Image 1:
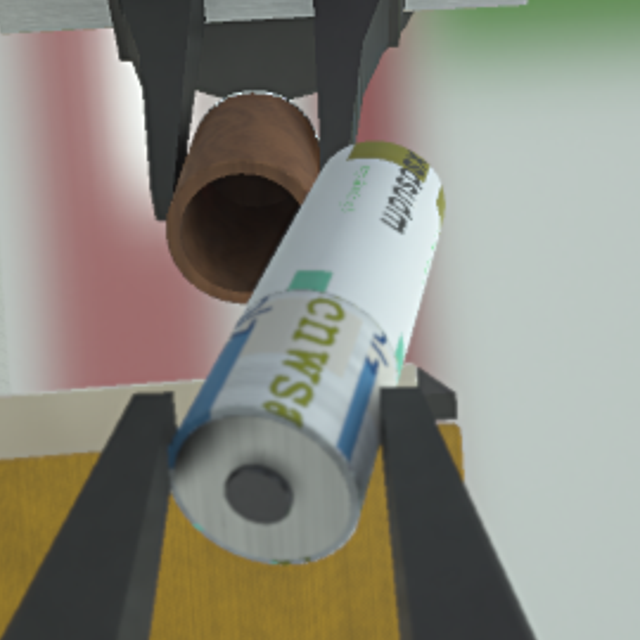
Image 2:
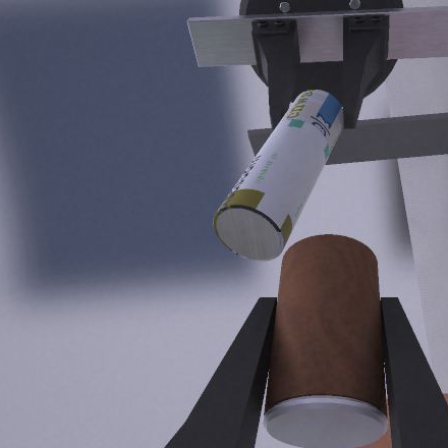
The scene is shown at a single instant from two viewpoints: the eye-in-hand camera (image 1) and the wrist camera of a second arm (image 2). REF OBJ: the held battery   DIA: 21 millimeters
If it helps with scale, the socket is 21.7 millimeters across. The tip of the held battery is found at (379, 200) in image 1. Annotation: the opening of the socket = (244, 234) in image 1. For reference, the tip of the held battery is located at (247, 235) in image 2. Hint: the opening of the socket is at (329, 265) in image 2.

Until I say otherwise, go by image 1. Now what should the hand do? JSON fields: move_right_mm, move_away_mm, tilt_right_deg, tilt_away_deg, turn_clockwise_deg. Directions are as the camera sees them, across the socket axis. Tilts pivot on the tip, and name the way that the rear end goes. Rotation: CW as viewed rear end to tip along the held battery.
{"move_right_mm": -22.3, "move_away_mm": 7.8, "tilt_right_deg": 14, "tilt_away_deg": -5, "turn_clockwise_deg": 0}
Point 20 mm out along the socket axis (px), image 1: (236, 284)
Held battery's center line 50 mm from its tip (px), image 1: (306, 379)
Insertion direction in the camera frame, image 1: [0.03, -0.38, 0.92]
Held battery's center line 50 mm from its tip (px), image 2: (302, 142)
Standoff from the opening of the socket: 5 mm
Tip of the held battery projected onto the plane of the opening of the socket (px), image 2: (245, 249)
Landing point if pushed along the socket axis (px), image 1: (377, 189)

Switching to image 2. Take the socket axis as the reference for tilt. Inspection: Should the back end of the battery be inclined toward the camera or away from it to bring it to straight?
The back end should be inclined 2° toward the camera.

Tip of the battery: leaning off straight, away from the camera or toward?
Toward
